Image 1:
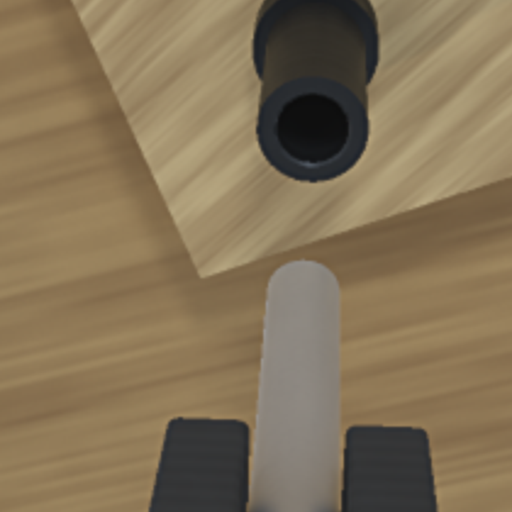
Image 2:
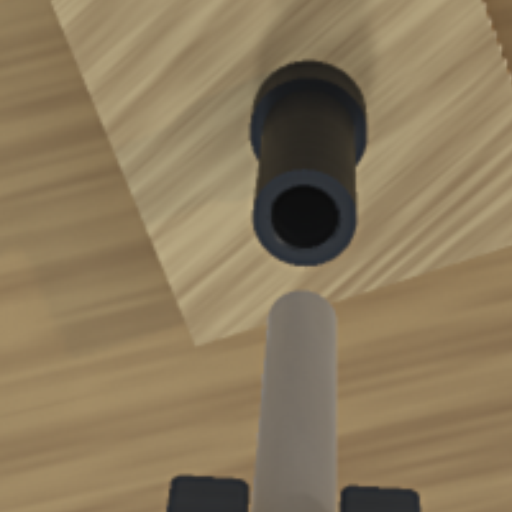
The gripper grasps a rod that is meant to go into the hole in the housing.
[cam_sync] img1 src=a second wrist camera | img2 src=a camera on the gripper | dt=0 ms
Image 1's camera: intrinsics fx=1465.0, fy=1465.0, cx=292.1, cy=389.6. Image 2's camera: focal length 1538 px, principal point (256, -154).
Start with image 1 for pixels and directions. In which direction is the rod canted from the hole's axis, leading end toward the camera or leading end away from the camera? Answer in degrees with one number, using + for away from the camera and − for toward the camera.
0.0
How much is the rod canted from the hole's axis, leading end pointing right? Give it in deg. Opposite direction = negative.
0.0
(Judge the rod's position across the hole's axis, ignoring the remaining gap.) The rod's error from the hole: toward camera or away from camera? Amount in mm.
Away from camera, 4 mm.
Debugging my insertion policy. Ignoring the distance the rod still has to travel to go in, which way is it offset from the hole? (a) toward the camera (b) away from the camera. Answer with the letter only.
b
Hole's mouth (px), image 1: (312, 130)
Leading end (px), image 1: (303, 292)
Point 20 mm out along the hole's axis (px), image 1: (310, 198)
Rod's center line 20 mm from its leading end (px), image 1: (299, 392)
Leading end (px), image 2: (302, 322)
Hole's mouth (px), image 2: (304, 218)
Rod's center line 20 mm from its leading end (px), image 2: (297, 424)
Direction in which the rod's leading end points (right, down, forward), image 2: [0.05, -0.21, 0.98]
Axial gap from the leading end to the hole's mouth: 35 mm
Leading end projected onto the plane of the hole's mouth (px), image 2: (307, 189)
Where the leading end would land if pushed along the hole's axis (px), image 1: (309, 161)
